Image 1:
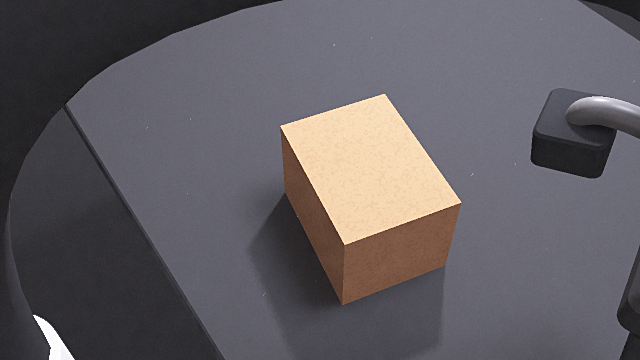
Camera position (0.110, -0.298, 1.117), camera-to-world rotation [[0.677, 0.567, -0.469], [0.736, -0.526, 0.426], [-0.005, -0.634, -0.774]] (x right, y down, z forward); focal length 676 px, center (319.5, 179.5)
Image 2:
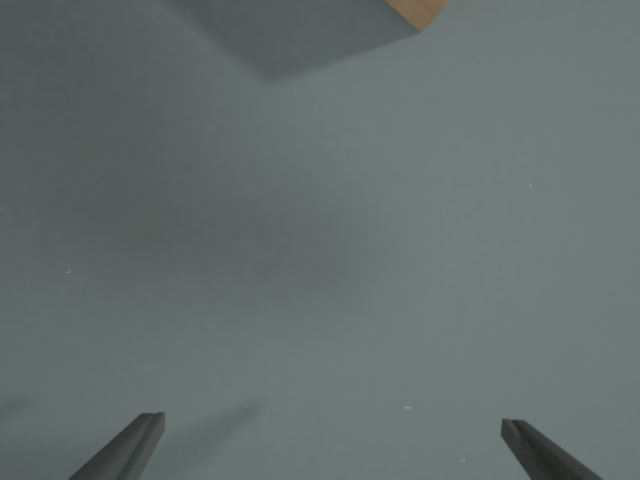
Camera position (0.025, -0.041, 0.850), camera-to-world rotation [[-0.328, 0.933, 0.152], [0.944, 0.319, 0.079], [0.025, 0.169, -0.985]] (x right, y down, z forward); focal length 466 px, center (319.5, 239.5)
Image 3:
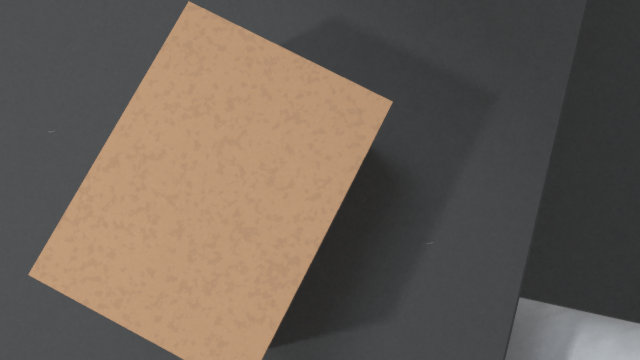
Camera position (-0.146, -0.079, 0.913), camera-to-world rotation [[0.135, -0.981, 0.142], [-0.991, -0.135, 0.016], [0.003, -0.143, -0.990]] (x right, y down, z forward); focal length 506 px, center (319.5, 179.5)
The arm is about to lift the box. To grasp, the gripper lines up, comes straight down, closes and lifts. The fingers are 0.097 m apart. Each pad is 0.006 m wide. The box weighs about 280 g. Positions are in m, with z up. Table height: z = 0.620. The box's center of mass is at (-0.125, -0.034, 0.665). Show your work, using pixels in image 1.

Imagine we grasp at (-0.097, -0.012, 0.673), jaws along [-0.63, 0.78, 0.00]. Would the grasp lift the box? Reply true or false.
Open fingertips: (403, 244) and (411, 152)
Their height above the table: 0.053 m
Way in: a finger hits the box at (410, 219).
Answer: false
